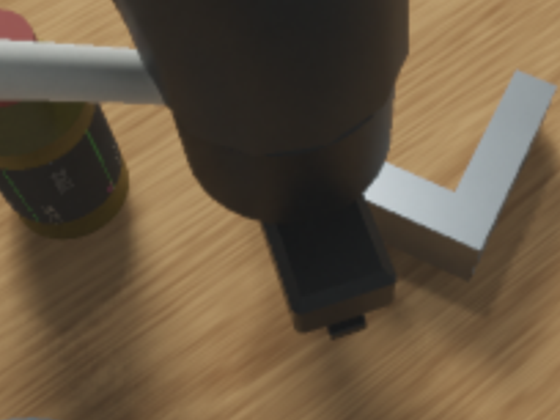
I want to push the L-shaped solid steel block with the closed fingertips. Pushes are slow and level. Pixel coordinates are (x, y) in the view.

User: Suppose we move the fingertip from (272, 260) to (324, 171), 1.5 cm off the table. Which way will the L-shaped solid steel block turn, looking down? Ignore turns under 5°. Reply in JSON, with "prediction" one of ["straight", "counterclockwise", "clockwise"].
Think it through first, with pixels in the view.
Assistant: In the view, it goes mostly up.
The center of mass is at (446, 185).
The push's line passes left of the center of mass.
Pushing up, left of the center of mass, turns it clockwise.
Answer: {"prediction": "clockwise"}
